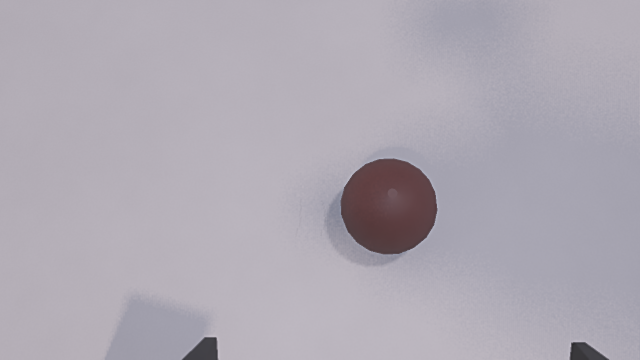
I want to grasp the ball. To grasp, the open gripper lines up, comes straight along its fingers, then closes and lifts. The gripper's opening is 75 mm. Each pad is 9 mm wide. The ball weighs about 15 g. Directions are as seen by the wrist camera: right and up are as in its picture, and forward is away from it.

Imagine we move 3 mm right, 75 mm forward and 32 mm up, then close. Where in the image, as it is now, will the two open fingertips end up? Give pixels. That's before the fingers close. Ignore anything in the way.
(264, 195) and (477, 196)

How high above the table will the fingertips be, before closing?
33 mm

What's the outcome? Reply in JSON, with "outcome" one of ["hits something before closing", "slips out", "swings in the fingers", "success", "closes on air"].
{"outcome": "slips out"}

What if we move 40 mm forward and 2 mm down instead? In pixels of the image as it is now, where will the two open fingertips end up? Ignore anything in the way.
(243, 315) and (504, 318)

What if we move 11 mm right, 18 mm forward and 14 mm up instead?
(273, 275) and (578, 278)
